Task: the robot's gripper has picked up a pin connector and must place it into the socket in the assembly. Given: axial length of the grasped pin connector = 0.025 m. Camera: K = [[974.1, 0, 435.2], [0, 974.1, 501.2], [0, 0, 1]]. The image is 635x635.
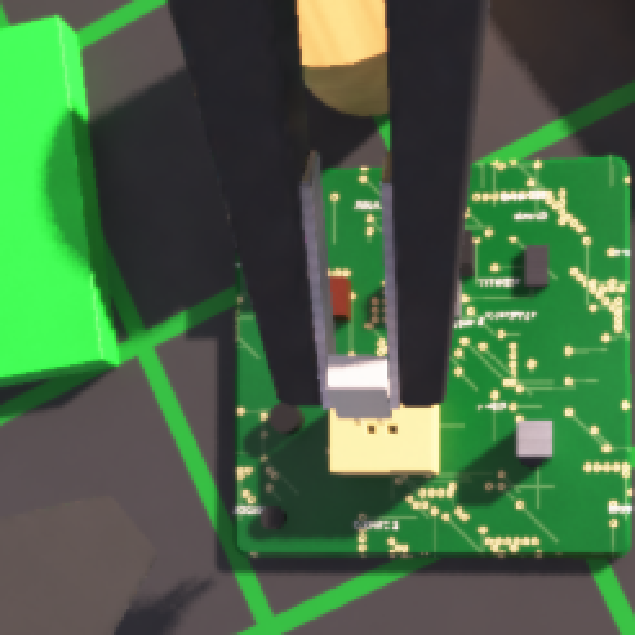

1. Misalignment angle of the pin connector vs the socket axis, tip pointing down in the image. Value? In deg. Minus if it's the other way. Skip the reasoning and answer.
9
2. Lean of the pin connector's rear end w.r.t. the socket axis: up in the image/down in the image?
Up
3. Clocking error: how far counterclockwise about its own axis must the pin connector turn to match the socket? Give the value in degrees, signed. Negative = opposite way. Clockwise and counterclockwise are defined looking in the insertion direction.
0
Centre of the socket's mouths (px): (381, 429)
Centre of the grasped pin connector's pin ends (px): (370, 422)
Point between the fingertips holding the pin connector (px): (363, 391)
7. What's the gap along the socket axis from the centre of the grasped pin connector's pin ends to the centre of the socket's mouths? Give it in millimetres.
Can't tell exactly from nearly end-on: probably 1 to 18 mm. A look from the side would settle it.
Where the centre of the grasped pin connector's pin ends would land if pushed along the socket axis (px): (381, 429)
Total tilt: 11 degrees
